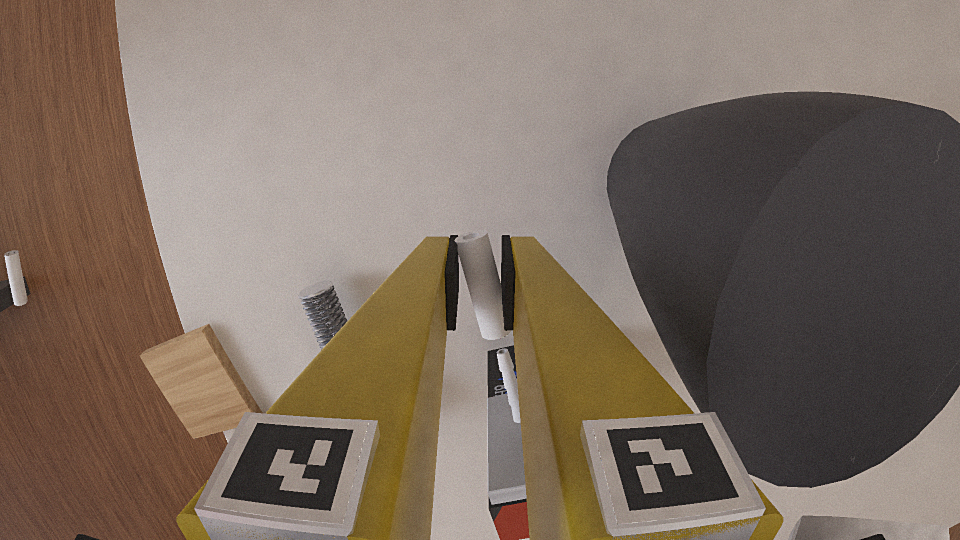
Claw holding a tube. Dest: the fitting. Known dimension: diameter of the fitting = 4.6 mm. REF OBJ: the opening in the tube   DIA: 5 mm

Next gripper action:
It's lined up and straight, so guide it straight on.
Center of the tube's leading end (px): (497,332)
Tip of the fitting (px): (502,351)
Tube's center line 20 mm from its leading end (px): (481,273)
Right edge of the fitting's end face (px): (507,349)
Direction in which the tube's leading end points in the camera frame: [0.25, 0.91, 0.33]
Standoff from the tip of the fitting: 7 mm
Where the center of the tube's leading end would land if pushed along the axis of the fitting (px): (502,351)
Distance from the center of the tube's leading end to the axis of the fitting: 0 mm
